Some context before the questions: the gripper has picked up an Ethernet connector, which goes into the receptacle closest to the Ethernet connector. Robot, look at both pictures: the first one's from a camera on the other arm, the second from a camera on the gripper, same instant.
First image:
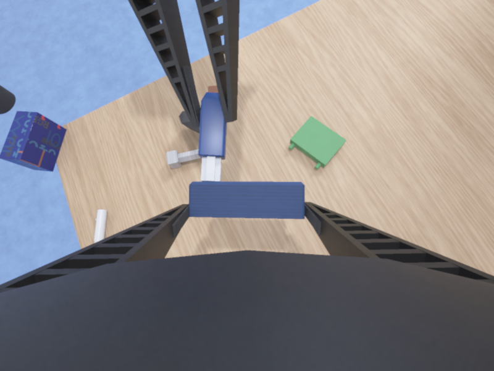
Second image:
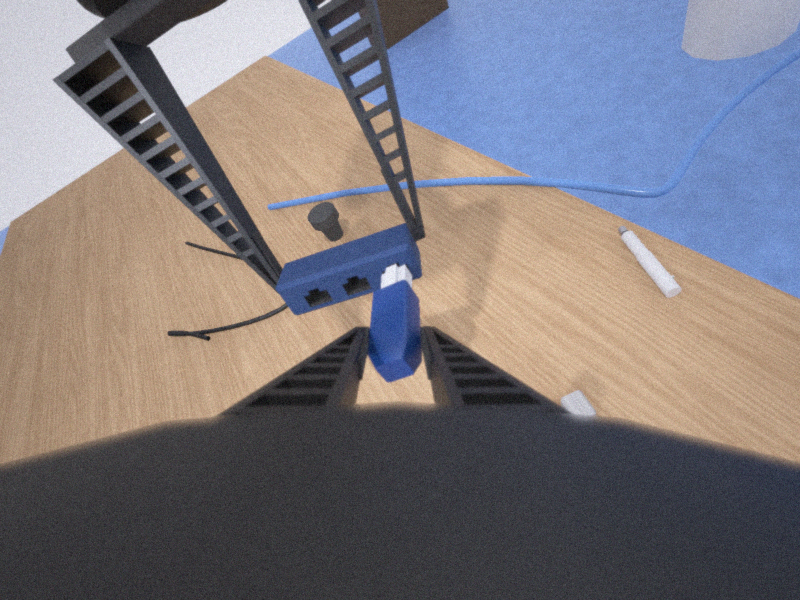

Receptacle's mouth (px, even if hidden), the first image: (210, 182)
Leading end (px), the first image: (210, 181)
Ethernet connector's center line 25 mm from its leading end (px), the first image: (213, 142)
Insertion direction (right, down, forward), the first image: [-0.01, 1.00, -0.04]
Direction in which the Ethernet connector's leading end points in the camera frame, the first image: [-0.04, 1.00, -0.05]
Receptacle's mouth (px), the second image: (396, 274)
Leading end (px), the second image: (396, 274)
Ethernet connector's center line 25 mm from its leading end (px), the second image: (396, 312)
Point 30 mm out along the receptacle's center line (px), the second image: (397, 318)
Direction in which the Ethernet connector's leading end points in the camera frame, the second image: [0.01, -0.65, 0.76]
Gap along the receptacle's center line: 0.4 mm
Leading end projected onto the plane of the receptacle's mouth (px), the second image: (396, 274)
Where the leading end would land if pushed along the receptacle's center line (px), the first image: (210, 182)

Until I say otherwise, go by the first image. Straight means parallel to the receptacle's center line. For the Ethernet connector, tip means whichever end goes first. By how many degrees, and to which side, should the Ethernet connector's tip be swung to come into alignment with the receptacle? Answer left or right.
2 degrees, right

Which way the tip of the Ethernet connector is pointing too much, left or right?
It points too much to the left.

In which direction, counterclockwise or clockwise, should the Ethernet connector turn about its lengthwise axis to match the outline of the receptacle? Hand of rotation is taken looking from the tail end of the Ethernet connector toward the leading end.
Clockwise
